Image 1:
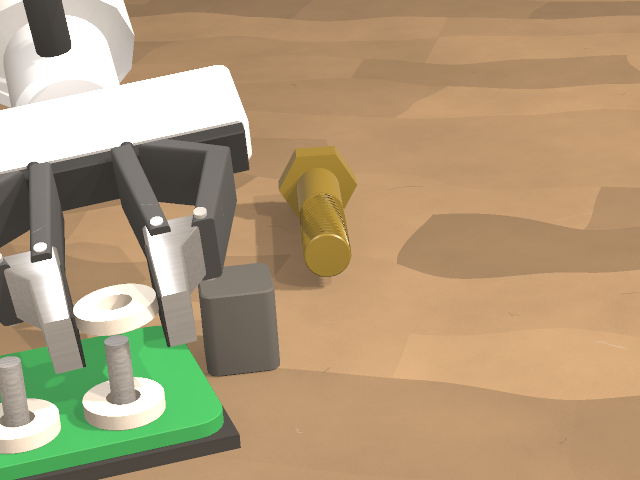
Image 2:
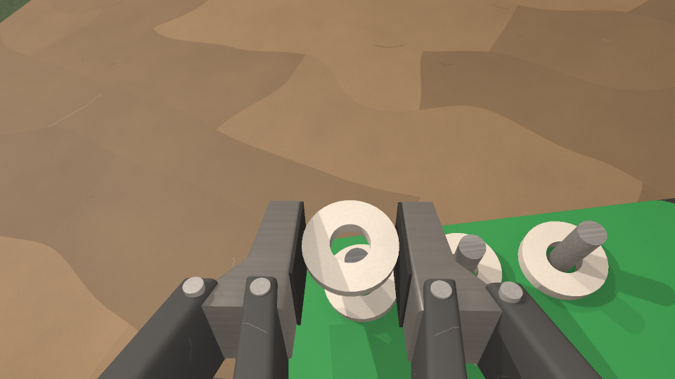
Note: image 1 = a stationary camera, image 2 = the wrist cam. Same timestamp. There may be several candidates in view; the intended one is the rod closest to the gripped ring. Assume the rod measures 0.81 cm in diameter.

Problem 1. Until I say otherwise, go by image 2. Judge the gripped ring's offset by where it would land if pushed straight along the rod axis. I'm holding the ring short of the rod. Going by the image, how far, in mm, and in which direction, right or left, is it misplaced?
1.4 mm, left
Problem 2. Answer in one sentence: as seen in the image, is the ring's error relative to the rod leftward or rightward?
Its error is leftward.
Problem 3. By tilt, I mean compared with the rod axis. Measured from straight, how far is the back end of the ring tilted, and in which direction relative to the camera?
2°, toward the camera
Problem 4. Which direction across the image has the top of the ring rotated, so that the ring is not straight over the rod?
Right
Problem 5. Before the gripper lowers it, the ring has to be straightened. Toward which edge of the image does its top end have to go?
Left
